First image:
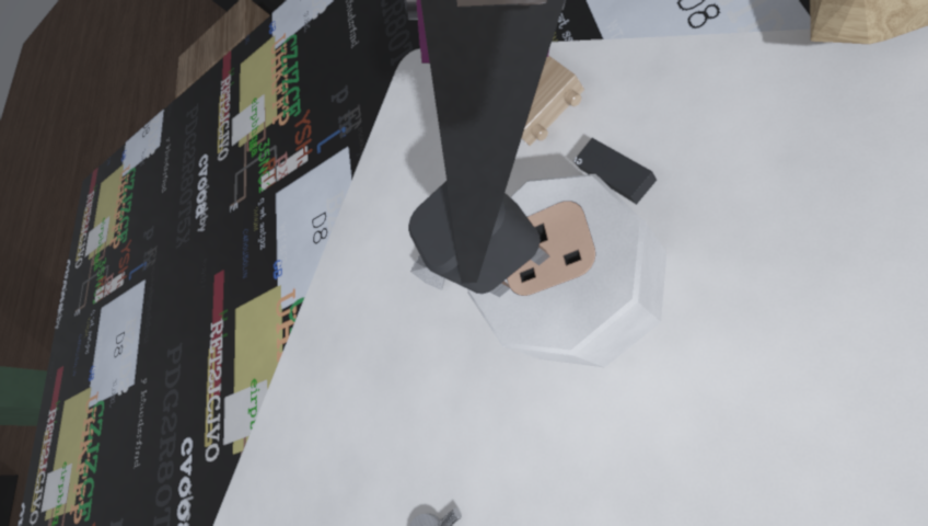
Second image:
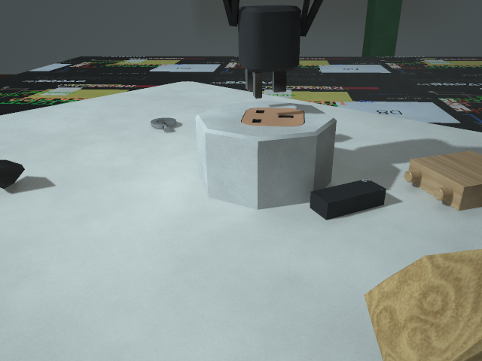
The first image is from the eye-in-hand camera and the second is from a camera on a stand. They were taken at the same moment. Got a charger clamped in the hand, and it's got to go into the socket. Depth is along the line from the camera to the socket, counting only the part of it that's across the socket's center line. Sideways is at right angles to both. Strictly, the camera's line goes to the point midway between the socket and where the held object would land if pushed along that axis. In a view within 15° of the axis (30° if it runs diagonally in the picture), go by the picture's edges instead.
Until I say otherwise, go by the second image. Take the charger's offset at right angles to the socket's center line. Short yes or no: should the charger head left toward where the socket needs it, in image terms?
No

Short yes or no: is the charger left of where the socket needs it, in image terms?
Yes

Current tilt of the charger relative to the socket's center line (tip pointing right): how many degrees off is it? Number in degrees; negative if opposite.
1

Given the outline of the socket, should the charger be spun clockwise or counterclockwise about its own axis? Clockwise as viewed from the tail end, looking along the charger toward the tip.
clockwise

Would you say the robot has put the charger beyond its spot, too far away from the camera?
Yes
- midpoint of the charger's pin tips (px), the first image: (512, 258)
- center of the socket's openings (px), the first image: (544, 247)
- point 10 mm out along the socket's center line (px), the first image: (535, 240)
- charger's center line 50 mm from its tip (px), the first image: (450, 217)
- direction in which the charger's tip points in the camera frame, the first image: [0.52, 0.29, 0.81]
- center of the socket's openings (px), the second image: (273, 116)
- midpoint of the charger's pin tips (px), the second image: (267, 92)
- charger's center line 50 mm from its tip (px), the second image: (268, 6)
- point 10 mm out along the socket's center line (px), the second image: (274, 100)
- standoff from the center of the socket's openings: 12.2 mm
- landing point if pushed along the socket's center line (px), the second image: (267, 111)
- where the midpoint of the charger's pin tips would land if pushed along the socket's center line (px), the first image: (524, 266)
